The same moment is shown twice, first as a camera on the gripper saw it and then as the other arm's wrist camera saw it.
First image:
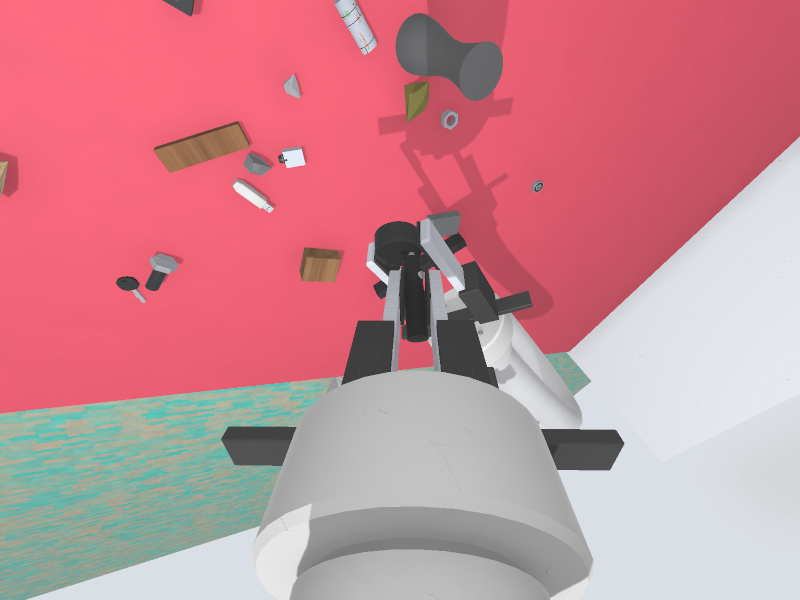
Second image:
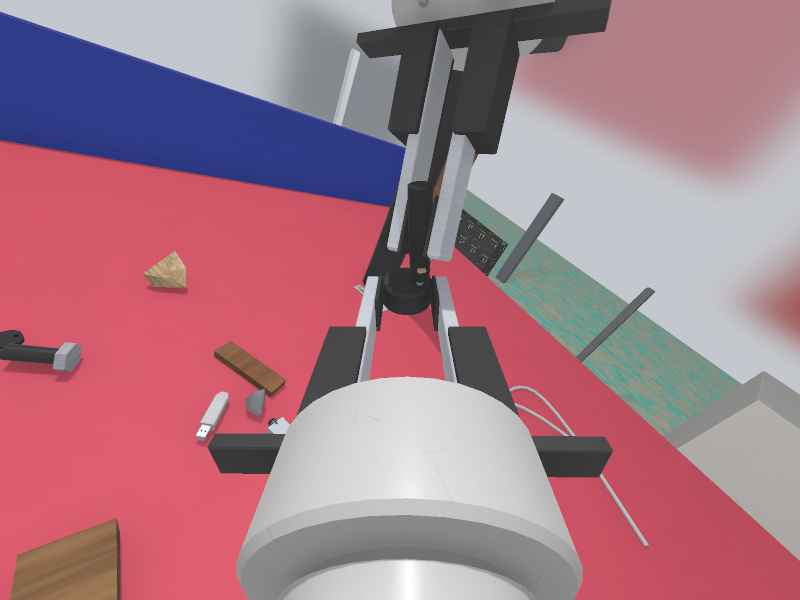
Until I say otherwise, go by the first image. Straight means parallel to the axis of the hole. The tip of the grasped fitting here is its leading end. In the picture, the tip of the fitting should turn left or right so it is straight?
left
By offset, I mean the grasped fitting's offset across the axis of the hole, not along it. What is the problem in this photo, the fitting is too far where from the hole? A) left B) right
B
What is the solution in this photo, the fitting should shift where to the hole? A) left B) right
A
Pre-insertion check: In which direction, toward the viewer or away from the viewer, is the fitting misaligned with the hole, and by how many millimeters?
Away from the viewer, 1.8 mm
